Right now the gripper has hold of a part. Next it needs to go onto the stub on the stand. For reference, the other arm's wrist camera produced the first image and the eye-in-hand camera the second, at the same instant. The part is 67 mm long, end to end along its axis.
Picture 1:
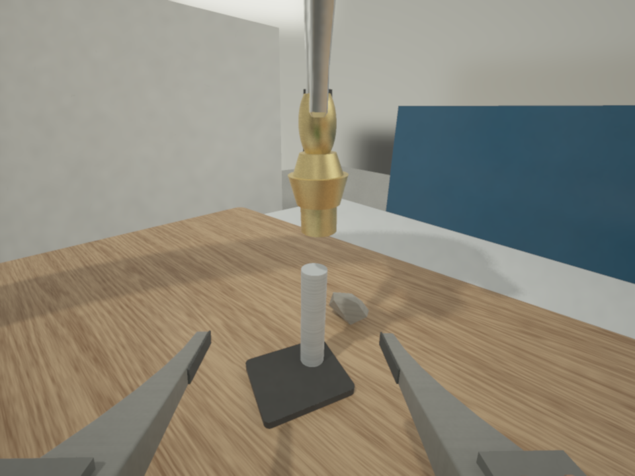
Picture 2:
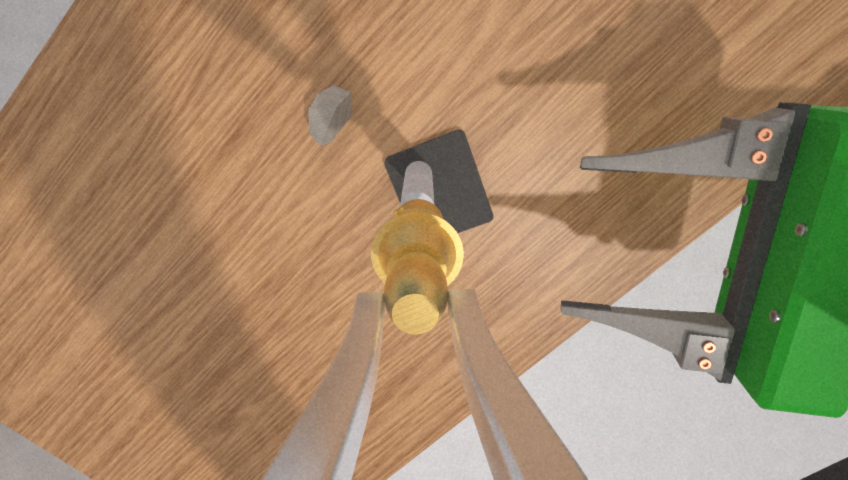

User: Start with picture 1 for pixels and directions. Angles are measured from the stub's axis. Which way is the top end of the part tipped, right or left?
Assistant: It's tipped left.
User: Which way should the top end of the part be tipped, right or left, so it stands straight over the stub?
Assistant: It should be tipped right.
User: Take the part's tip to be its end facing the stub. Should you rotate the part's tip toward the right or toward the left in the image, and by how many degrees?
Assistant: Toward the left, 2°
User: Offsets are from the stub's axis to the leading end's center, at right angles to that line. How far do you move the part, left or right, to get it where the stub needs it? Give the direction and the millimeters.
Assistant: 2 mm left
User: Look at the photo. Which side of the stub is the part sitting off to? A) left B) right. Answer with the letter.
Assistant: B
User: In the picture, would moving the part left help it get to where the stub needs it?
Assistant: Yes
